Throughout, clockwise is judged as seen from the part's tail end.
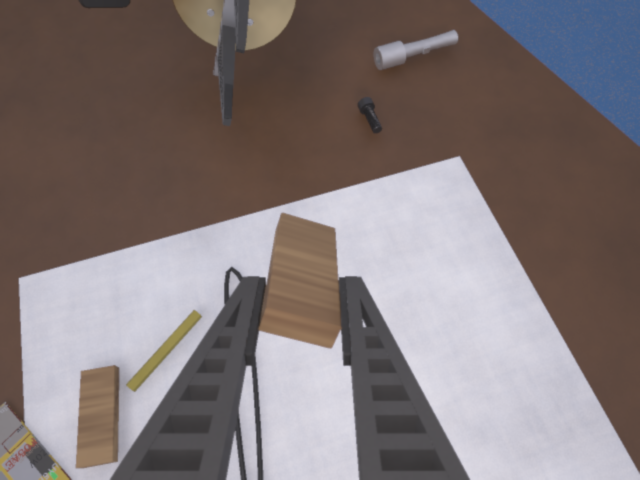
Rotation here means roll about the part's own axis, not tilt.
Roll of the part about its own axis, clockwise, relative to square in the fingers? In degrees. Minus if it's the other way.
19
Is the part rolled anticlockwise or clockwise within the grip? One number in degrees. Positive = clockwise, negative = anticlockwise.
19
